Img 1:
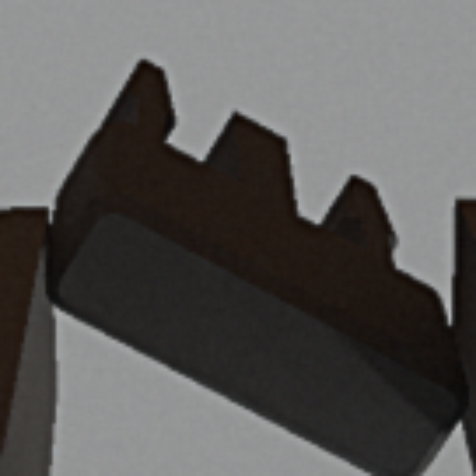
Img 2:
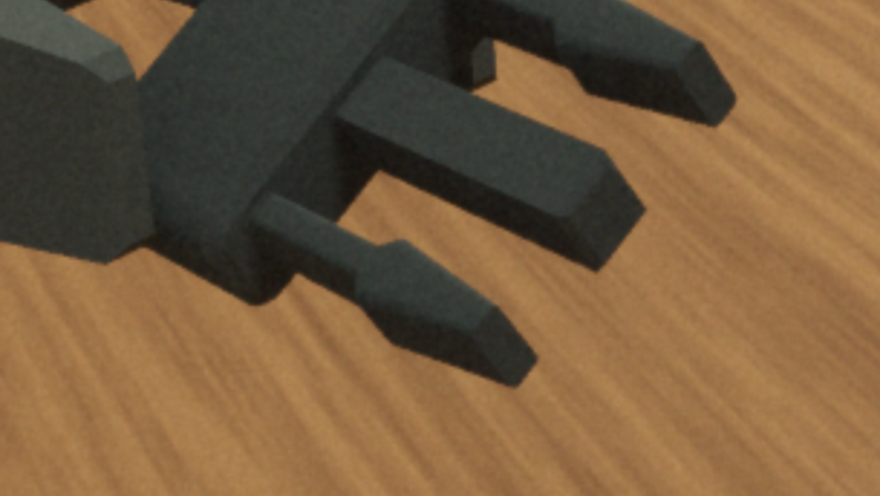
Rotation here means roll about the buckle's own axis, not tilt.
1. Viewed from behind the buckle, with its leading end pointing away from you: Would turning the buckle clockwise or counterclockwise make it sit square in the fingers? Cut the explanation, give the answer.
Counterclockwise

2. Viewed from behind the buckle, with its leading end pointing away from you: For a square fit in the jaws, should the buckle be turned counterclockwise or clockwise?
Counterclockwise

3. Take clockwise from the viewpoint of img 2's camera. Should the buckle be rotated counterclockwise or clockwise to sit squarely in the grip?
Clockwise
